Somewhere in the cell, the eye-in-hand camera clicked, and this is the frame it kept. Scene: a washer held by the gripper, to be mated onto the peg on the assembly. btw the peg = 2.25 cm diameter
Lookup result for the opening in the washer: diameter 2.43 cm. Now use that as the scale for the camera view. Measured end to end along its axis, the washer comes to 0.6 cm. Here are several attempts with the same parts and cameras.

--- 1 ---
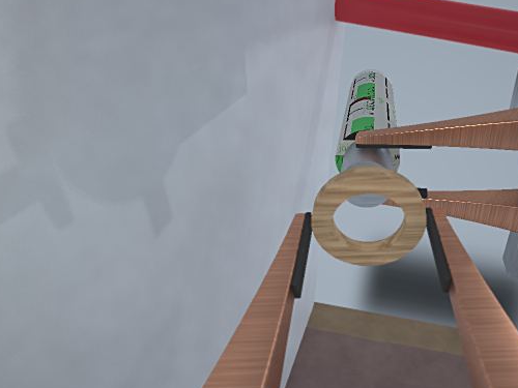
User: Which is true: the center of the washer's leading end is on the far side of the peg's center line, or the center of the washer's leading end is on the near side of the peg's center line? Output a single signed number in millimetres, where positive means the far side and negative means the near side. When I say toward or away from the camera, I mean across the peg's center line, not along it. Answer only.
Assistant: -5.1
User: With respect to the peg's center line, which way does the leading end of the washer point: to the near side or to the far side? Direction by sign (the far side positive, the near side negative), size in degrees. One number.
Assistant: 0
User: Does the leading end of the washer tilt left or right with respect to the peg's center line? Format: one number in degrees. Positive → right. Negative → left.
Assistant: -3
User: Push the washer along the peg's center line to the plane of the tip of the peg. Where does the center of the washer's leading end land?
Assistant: [370, 174]

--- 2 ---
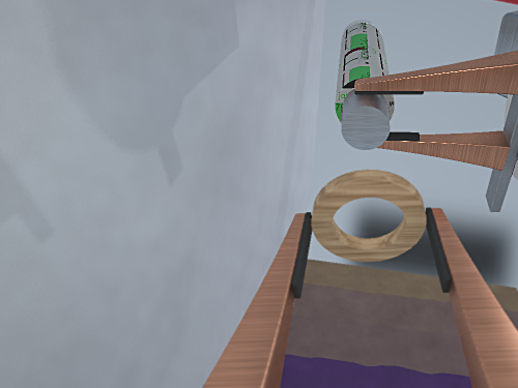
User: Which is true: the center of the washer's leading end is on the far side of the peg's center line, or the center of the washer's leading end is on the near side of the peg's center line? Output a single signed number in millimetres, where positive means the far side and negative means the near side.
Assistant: 0.3
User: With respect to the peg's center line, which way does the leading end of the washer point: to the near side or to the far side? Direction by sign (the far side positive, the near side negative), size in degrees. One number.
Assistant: 0
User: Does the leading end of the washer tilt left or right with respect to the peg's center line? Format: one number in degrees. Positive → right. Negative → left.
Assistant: 0
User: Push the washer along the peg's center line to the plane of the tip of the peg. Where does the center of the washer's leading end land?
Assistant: [365, 129]
